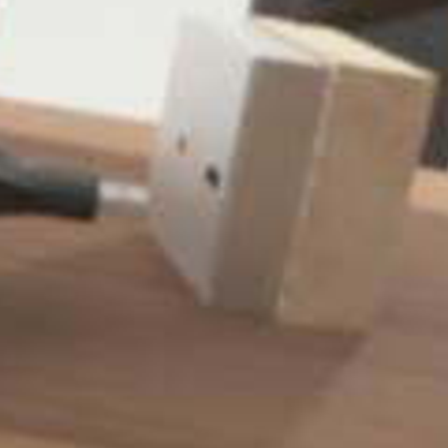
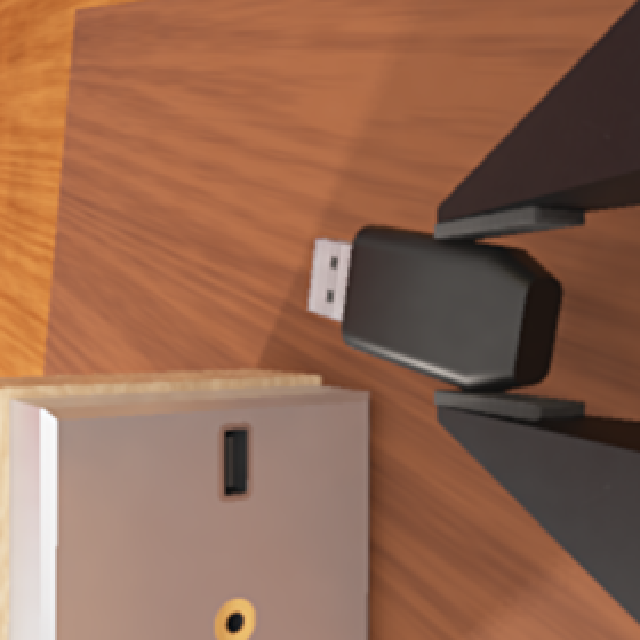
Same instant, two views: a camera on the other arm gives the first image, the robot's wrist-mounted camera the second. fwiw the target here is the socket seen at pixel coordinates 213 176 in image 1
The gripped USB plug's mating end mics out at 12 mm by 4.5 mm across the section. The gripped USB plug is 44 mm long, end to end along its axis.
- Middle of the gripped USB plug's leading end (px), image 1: (146, 204)
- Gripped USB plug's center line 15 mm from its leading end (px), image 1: (84, 195)
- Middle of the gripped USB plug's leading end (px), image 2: (322, 274)
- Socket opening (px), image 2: (235, 461)
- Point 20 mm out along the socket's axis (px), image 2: (293, 478)
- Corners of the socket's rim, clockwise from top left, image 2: (223, 429), (247, 427), (247, 493), (223, 496)
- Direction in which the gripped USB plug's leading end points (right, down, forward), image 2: [-0.54, -0.20, 0.82]
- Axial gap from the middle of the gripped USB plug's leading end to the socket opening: 29.1 mm
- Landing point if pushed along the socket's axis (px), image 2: (234, 281)
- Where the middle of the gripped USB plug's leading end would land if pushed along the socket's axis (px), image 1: (256, 215)

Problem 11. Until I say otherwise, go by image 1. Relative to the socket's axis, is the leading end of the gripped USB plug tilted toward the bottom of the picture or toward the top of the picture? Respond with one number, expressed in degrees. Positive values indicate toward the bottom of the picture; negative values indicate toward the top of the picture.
+2

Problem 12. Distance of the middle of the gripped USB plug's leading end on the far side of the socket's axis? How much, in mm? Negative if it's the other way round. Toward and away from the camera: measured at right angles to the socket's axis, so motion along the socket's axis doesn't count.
-33.6

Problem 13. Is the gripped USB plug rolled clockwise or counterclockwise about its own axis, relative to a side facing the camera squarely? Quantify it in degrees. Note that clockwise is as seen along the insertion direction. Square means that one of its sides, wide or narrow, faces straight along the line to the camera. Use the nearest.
Hard to tell from this view: somewhere between 40 degrees clockwise and 4 degrees clockwise. I'd look again from closer, or from another side.

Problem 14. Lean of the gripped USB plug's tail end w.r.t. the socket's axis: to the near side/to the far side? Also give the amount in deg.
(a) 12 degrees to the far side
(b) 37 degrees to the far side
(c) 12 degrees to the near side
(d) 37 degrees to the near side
a

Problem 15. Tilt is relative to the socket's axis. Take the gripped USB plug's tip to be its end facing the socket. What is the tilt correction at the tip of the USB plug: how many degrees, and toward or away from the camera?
12° away from the camera

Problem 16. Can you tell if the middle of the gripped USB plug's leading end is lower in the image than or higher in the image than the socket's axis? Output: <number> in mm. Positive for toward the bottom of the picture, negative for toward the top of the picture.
+8.9

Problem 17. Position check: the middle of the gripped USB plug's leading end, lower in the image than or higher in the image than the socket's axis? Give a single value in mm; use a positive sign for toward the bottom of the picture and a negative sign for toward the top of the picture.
+8.9
